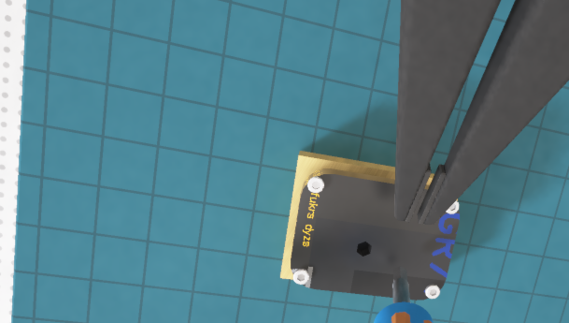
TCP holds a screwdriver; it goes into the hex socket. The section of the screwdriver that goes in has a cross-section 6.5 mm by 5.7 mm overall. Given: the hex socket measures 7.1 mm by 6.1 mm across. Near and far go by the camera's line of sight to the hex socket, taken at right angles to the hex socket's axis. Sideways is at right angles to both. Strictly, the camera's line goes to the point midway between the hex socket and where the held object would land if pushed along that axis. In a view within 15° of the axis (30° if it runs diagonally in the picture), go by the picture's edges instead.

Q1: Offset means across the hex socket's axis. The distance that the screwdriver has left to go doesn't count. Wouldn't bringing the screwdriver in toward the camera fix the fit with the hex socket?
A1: Yes
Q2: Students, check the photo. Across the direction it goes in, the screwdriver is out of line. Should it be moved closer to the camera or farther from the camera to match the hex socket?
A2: Closer
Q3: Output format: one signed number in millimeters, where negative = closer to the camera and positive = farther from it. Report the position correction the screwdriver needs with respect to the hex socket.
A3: -13.4
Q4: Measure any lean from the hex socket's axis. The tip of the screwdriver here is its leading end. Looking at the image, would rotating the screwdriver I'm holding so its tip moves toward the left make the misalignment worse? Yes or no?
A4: No
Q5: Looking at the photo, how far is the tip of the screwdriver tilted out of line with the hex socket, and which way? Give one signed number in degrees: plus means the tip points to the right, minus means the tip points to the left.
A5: 13°
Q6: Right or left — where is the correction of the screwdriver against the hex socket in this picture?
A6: Left
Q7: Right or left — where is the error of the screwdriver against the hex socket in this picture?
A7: Right
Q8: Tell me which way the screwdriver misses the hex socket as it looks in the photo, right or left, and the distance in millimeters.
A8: Right, 9.6 millimeters
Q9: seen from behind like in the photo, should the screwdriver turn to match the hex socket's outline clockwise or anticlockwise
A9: clockwise
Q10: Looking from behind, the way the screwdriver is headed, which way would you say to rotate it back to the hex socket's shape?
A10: Clockwise.
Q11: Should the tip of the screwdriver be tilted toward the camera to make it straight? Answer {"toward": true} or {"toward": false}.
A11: {"toward": false}
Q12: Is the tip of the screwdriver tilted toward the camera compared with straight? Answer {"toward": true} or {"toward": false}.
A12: {"toward": true}
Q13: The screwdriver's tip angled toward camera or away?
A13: toward
